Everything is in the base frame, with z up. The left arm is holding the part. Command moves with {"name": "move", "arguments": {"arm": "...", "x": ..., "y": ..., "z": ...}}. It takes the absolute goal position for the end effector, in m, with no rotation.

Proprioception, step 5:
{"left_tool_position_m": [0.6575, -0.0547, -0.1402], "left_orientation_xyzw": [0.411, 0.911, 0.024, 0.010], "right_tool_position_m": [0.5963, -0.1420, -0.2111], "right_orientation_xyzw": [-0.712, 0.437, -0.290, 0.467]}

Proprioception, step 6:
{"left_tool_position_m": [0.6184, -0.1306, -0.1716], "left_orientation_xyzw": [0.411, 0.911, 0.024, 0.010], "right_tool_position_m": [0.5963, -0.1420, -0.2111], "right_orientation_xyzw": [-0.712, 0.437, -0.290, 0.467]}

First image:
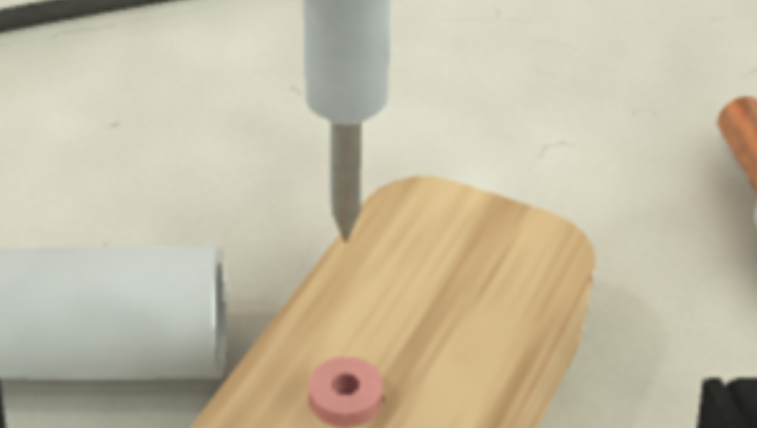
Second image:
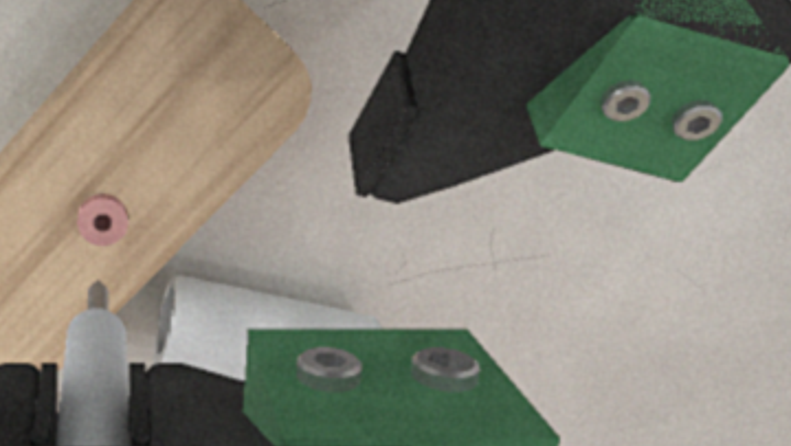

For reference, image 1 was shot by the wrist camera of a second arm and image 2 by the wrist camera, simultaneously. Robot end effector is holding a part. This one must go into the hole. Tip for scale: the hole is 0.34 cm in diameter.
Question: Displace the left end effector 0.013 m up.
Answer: {"name": "move", "arguments": {"arm": "left", "x": 0.6184, "y": -0.1306, "z": -0.1586}}
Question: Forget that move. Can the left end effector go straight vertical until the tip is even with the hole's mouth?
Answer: {"name": "move", "arguments": {"arm": "left", "x": 0.6184, "y": -0.1306, "z": -0.1936}}
